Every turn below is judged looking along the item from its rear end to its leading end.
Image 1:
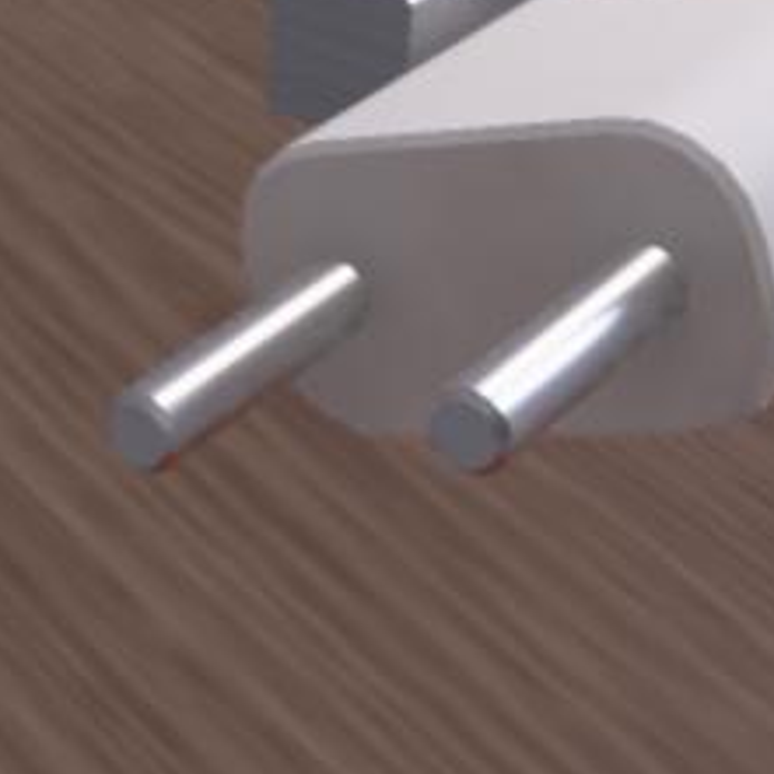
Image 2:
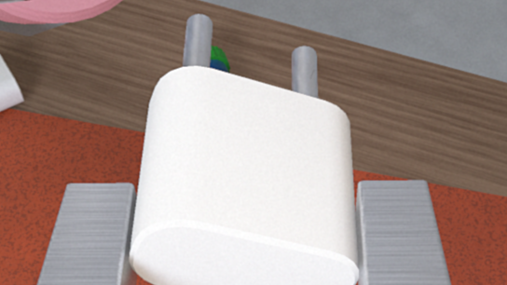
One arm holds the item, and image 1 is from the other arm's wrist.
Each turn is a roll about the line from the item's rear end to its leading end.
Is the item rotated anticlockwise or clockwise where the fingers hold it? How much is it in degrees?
clockwise, 22°
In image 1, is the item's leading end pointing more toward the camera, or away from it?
toward
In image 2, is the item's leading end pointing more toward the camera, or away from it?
away
